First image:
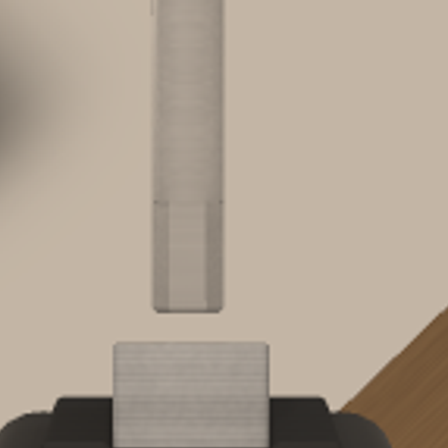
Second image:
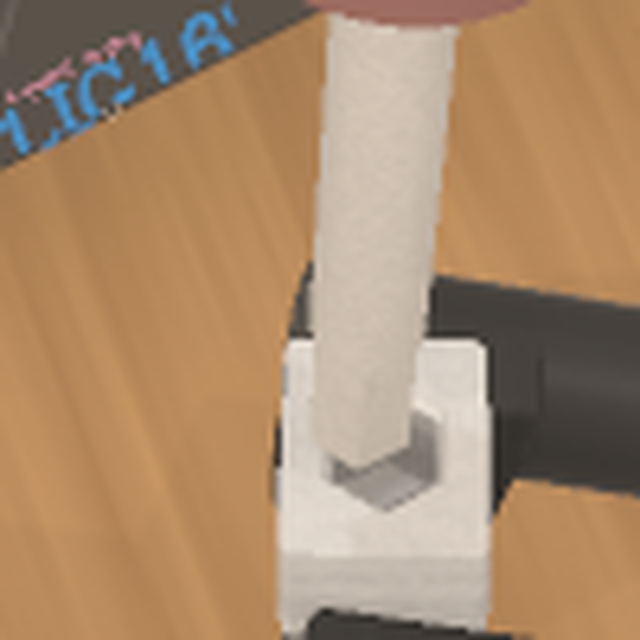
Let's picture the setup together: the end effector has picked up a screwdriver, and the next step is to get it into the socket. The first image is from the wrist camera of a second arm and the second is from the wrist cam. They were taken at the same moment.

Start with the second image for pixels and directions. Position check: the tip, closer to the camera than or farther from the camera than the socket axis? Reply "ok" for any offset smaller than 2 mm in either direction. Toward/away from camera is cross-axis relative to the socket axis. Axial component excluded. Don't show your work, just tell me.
ok
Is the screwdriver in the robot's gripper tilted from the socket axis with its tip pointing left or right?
left
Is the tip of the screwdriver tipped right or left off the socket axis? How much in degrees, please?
left, 3°
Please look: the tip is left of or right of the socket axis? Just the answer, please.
left
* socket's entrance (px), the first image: (191, 343)
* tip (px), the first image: (188, 312)
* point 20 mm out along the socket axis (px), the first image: (191, 123)
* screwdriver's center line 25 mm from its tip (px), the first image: (187, 38)
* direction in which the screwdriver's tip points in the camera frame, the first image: [0.00, 1.00, 0.03]
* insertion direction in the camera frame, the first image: [0.00, 1.00, -0.03]
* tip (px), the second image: (359, 420)
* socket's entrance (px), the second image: (384, 444)
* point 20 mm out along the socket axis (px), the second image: (385, 237)
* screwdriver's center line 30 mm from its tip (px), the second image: (387, 94)
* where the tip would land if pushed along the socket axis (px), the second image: (359, 448)
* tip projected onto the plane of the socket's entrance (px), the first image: (188, 343)
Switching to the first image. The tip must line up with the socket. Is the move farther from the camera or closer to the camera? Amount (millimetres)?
closer, 1.5 mm
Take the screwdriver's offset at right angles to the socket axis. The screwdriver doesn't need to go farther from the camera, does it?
No, it doesn't.
